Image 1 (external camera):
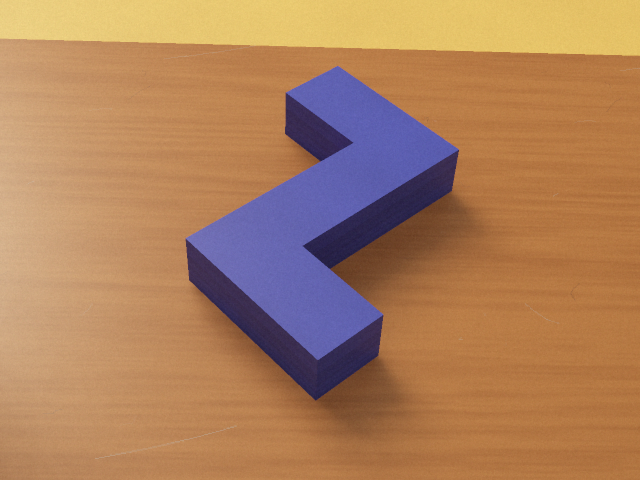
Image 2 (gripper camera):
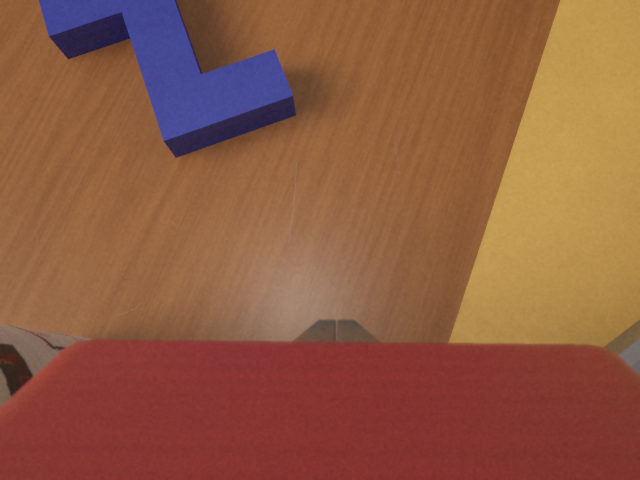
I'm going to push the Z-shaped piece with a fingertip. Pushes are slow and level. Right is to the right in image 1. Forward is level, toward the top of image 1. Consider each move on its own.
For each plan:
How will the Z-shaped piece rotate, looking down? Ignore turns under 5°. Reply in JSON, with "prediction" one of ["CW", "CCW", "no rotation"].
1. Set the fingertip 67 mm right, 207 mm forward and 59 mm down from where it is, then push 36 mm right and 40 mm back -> {"prediction": "CW"}
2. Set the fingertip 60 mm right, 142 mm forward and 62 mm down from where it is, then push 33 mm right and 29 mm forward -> {"prediction": "CW"}
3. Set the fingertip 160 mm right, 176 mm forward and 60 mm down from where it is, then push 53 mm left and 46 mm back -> {"prediction": "no rotation"}
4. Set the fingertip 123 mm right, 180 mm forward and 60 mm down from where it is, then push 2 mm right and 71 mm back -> {"prediction": "CW"}
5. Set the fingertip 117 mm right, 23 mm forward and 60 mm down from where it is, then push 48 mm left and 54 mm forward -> {"prediction": "CW"}
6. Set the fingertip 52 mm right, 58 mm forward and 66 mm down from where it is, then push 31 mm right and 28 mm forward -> {"prediction": "CCW"}
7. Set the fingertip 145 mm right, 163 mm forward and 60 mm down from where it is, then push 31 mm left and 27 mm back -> {"prediction": "no rotation"}
